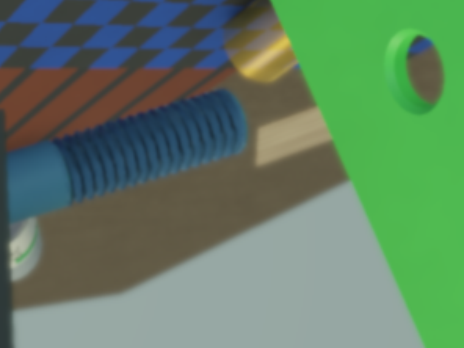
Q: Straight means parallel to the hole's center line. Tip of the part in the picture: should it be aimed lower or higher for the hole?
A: lower
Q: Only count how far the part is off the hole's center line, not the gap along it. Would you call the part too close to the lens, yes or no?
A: No
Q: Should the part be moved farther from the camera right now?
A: No
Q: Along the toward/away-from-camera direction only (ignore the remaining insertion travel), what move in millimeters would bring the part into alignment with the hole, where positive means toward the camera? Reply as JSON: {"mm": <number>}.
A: {"mm": 3}
